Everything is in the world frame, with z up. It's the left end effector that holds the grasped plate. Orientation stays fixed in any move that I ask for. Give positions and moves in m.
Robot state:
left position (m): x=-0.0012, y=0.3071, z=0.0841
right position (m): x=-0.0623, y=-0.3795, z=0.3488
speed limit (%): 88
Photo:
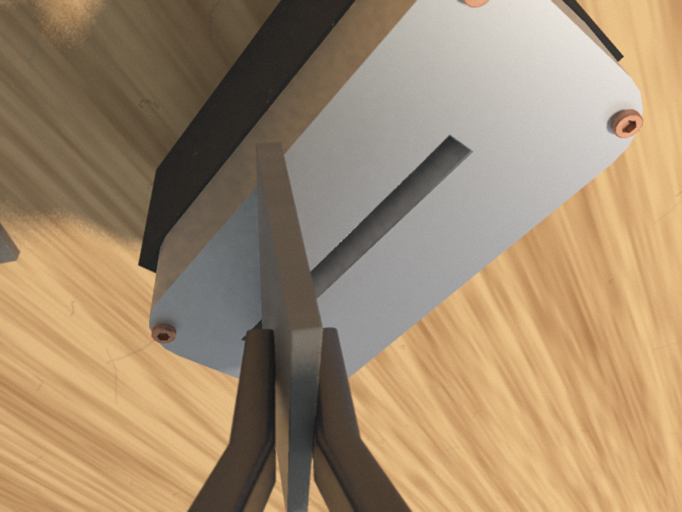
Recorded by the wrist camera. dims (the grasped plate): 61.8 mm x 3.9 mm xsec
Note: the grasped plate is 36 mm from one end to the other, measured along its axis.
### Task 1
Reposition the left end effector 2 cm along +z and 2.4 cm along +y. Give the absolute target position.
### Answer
x=-0.0012, y=0.3311, z=0.1041

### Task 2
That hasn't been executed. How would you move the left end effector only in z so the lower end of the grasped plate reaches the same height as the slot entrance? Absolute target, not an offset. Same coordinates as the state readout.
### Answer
x=-0.0012, y=0.3071, z=0.0808
